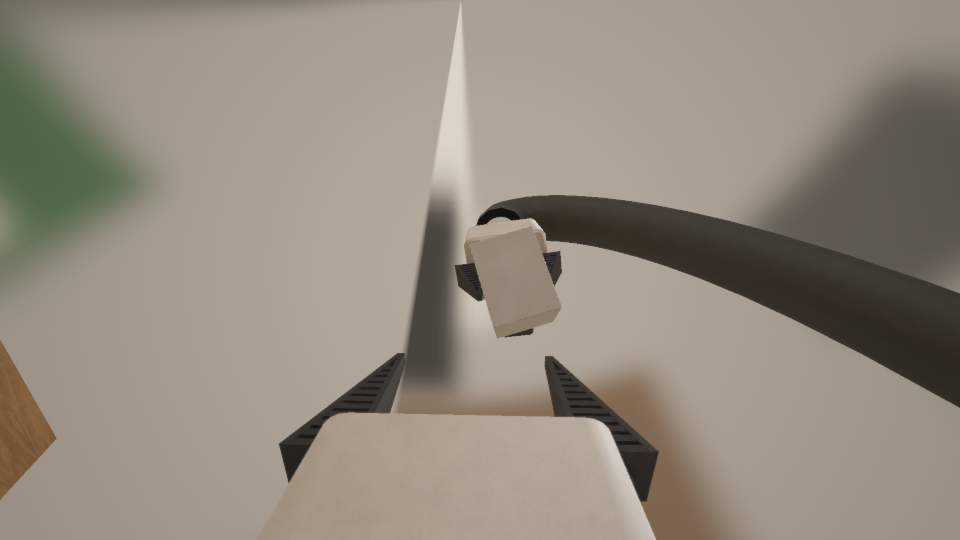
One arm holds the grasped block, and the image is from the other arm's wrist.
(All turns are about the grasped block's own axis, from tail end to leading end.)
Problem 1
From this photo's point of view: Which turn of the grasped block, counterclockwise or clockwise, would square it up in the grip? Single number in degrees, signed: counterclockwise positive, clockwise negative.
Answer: -9
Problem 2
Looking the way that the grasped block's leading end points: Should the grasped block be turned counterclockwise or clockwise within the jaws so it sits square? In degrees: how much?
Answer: Counterclockwise, 9 degrees
